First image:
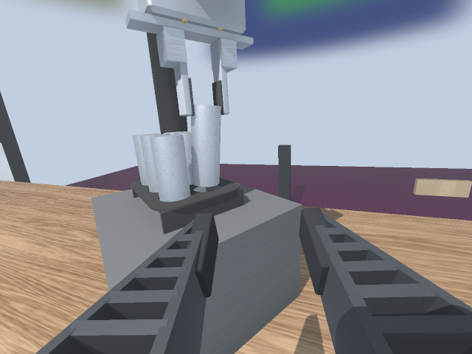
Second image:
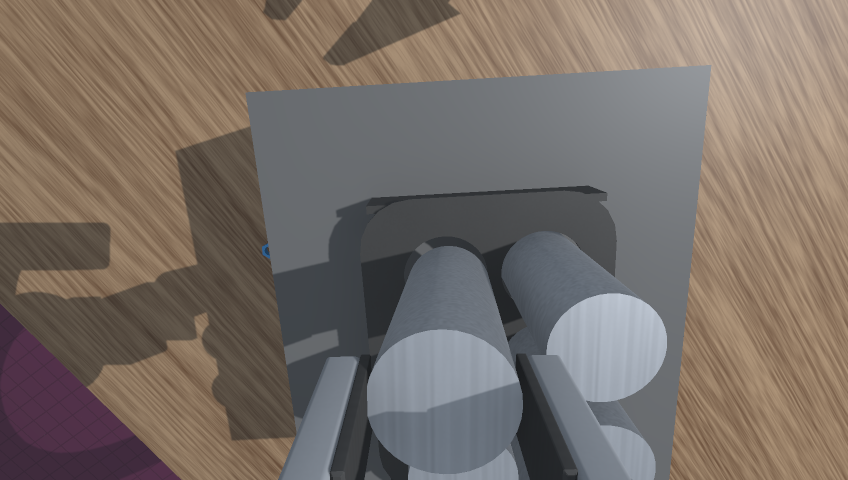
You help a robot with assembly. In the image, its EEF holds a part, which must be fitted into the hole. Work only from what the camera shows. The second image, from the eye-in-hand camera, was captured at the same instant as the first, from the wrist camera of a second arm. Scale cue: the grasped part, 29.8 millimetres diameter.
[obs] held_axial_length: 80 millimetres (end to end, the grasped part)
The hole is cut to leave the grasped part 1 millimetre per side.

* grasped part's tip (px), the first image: (205, 182)
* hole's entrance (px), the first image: (207, 187)
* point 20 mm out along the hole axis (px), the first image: (205, 169)
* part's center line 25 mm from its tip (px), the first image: (205, 160)
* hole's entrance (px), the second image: (446, 277)
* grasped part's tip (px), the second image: (448, 285)
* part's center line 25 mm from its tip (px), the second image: (447, 308)
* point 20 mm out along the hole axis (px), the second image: (449, 297)
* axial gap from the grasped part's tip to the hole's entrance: 5.3 mm
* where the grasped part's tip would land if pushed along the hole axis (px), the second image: (447, 280)
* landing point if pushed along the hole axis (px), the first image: (206, 187)
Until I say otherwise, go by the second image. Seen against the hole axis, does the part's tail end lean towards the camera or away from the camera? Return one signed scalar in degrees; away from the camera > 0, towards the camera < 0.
-5
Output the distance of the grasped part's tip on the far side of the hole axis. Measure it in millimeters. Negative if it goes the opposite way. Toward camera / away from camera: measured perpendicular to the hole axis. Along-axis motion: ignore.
1.5
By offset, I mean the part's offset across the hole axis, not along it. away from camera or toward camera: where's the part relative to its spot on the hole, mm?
away from camera, 1.5 mm
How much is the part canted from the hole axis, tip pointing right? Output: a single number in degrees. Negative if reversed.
3
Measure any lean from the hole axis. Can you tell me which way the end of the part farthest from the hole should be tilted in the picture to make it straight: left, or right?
Right
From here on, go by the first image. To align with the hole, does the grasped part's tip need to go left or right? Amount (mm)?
right, 1.2 mm
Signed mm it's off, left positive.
1.2 mm
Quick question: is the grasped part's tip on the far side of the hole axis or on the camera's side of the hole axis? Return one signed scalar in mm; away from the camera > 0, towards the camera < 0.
1.0
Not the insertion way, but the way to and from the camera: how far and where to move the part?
1.0 mm closer to the camera
